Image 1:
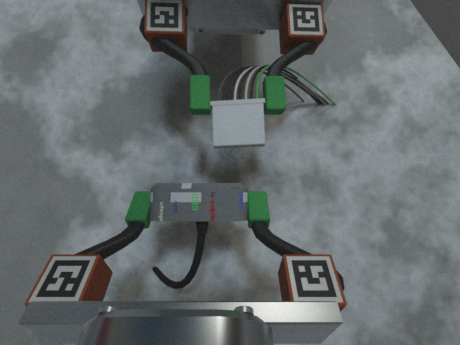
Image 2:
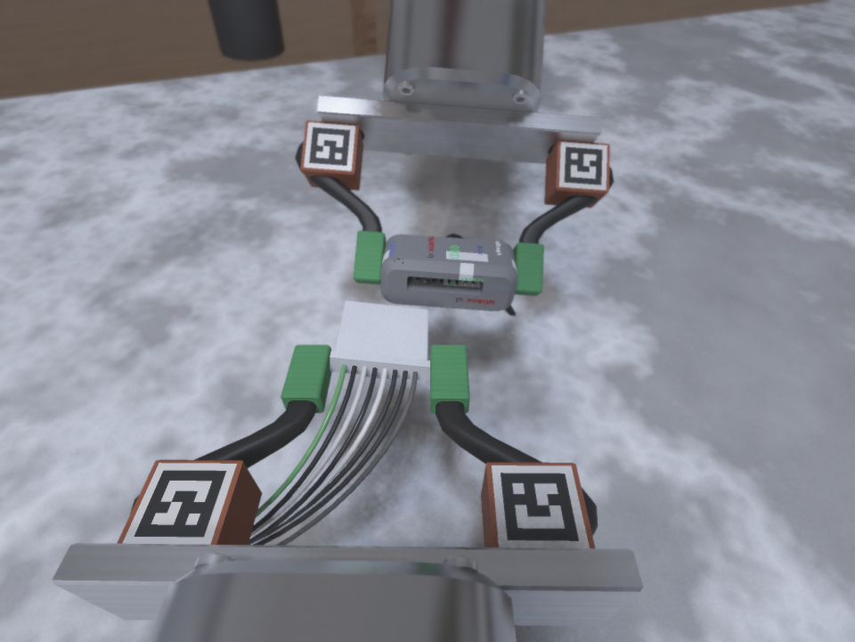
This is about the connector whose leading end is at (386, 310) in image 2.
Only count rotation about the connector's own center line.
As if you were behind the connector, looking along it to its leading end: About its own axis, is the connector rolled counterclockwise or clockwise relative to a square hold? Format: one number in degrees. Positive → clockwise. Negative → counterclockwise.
+9
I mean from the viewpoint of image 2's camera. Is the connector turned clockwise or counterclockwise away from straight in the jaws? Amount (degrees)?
9° clockwise
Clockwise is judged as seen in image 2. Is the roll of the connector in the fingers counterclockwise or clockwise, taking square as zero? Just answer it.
Clockwise
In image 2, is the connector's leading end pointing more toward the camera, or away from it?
Away
